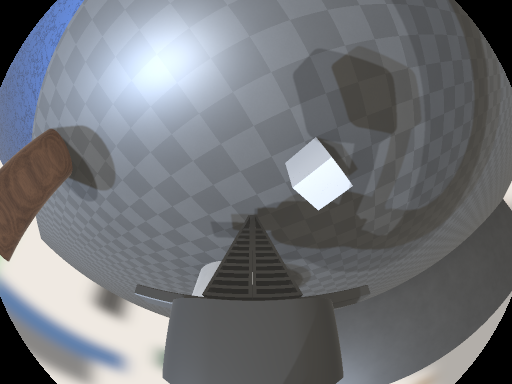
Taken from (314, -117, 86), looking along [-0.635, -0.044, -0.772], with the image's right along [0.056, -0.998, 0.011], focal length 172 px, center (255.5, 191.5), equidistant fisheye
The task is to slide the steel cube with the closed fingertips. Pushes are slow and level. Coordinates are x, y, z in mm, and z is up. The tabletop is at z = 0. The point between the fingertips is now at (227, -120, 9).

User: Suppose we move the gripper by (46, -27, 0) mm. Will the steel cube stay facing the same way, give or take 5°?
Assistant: No.
